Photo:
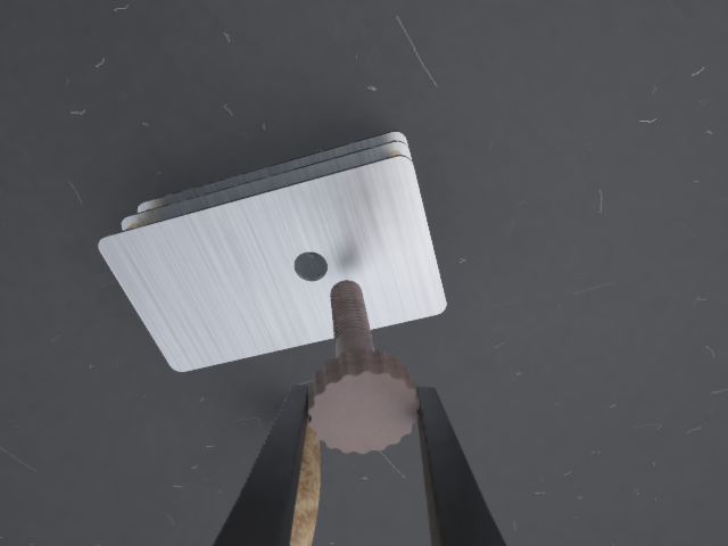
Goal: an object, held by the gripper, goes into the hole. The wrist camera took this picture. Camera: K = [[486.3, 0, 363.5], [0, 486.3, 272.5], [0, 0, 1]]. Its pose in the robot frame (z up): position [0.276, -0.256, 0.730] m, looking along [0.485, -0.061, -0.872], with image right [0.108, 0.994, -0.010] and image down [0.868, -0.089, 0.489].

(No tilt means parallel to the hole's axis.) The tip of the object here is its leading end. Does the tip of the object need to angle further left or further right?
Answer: Further right
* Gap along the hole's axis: 12 mm
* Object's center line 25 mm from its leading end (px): (352, 335)
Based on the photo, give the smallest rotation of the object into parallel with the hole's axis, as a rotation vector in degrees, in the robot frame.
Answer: [7, -1, 0]
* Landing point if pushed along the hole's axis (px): (347, 276)
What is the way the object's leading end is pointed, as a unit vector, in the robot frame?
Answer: [-0.02, -0.12, -0.99]
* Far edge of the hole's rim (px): (309, 281)
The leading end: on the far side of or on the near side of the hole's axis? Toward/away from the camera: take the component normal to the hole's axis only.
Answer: Far side
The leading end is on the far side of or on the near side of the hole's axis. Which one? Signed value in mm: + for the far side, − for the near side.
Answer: 2
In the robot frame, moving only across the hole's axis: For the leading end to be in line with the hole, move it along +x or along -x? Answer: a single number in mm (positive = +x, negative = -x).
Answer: -6
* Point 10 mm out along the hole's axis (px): (307, 280)
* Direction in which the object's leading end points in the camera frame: [-0.11, -0.49, 0.86]
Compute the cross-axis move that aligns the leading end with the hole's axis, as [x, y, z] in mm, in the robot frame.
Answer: [-5.6, -13.2, 0.0]
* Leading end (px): (346, 293)
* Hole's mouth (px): (310, 266)
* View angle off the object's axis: 32.2 deg
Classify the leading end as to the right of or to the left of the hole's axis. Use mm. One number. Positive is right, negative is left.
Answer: 14
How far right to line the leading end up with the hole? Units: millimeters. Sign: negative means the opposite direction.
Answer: -14
